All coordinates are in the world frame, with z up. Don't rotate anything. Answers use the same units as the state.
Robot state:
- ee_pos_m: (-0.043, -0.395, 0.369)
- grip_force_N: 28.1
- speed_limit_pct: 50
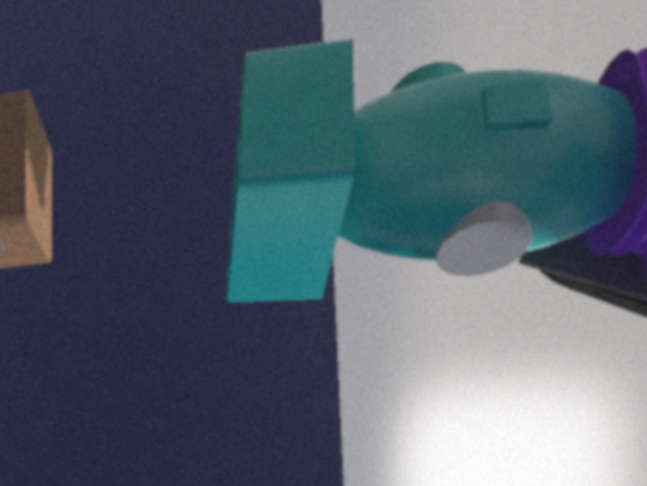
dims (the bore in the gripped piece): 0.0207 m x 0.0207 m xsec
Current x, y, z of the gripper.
(-0.043, -0.395, 0.369)
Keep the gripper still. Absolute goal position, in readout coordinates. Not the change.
(-0.043, -0.395, 0.369)
